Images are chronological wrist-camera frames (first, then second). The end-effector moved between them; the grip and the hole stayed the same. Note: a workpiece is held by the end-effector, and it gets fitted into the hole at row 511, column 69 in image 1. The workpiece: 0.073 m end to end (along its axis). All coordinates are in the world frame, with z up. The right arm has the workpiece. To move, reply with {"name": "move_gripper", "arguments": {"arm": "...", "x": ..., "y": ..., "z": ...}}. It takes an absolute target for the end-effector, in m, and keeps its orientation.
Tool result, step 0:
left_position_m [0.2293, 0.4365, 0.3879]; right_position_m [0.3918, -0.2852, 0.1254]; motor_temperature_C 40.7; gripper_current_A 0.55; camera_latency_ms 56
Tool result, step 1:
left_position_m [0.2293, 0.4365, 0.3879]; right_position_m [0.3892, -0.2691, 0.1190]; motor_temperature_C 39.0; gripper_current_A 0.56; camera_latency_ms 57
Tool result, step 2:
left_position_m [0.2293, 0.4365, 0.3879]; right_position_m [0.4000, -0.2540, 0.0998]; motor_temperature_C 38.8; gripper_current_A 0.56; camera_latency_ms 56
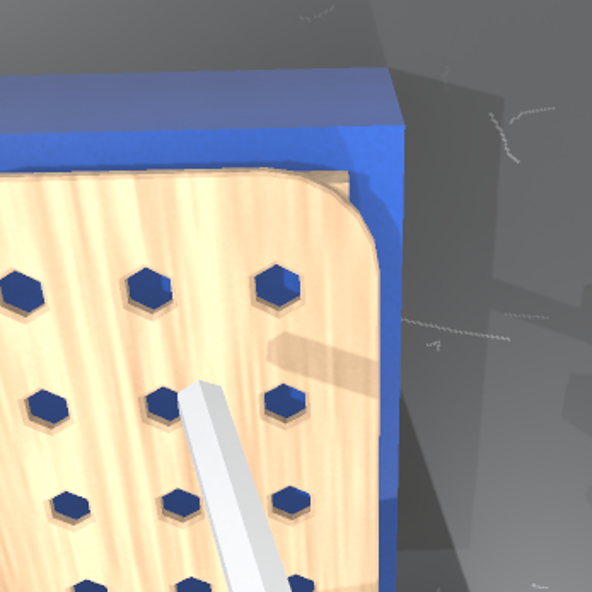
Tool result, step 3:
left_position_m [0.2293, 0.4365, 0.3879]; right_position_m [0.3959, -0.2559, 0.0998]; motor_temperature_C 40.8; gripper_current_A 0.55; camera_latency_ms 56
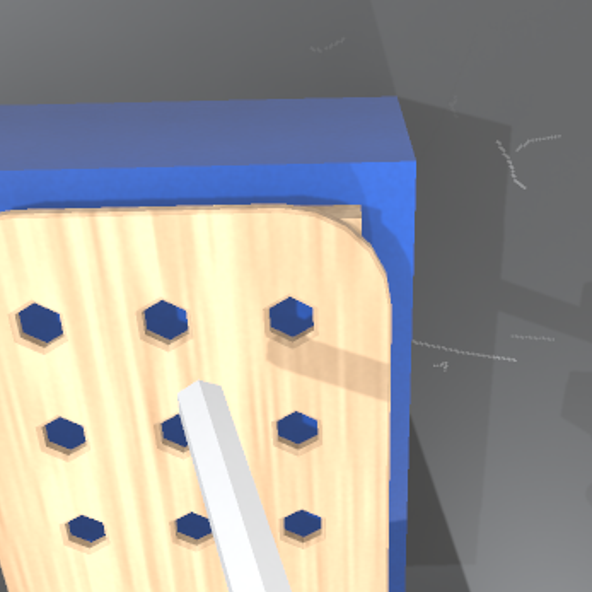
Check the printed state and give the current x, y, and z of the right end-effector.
[0.3959, -0.2559, 0.0998]

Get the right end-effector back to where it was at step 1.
{"name": "move_gripper", "arguments": {"arm": "right", "x": 0.3892, "y": -0.2691, "z": 0.1190}}
